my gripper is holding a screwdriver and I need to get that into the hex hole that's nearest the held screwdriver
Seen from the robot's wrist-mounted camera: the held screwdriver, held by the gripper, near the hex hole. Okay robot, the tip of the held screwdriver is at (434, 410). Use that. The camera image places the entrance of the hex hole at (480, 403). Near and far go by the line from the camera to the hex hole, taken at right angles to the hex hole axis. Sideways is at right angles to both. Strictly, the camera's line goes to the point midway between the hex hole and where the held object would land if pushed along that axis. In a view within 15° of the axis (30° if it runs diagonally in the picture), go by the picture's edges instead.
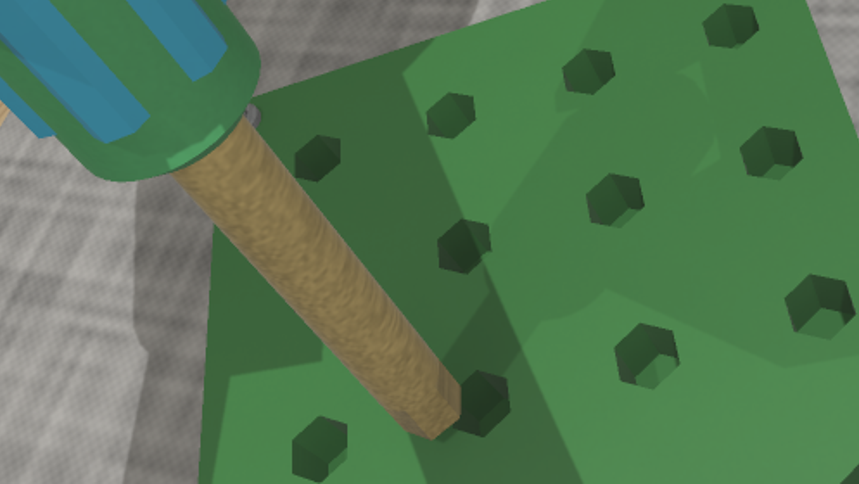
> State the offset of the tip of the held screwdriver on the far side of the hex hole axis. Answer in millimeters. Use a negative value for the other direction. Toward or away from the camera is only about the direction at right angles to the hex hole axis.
4
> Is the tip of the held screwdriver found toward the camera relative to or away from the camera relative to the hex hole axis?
Away
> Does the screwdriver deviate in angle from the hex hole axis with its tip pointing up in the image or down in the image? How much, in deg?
Down, 4°
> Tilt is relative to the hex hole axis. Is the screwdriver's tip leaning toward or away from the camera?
It's leaning toward the camera.
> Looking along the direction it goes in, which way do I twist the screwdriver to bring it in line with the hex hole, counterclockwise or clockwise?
Twist it 3° counterclockwise.
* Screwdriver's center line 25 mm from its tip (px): (359, 322)
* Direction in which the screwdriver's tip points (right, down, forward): [0.31, 0.68, 0.66]
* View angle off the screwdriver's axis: 37°
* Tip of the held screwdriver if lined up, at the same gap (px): (476, 399)
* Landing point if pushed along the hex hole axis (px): (438, 414)
